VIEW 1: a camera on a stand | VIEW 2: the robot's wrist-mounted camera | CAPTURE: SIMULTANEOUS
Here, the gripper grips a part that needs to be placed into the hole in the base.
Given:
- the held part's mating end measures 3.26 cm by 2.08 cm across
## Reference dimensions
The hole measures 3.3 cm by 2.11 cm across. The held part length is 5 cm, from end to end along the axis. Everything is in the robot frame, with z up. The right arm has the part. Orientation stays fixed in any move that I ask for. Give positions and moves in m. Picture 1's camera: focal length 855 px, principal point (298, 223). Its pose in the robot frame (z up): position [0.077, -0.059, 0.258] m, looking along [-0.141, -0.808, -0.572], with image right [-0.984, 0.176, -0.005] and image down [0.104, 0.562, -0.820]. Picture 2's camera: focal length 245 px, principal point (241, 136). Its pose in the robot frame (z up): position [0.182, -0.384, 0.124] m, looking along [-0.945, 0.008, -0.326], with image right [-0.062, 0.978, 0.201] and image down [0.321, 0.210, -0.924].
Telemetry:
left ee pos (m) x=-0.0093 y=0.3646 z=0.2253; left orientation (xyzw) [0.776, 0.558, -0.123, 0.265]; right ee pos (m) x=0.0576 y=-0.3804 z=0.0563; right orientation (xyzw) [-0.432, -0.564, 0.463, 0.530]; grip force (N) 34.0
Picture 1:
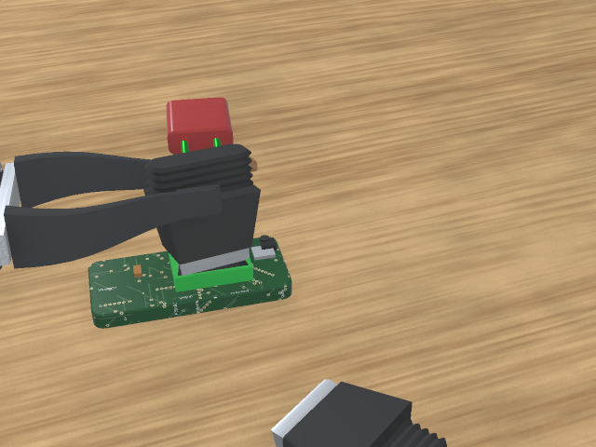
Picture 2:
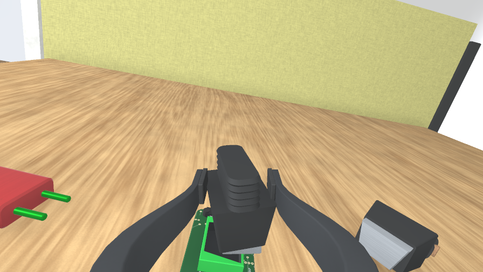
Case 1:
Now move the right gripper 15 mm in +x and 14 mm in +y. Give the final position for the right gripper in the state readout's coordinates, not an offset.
x=0.0726 y=-0.3664 z=0.0563

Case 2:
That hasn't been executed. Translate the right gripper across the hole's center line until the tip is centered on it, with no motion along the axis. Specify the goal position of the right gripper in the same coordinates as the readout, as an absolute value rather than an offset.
x=0.0564 y=-0.3873 z=0.0563
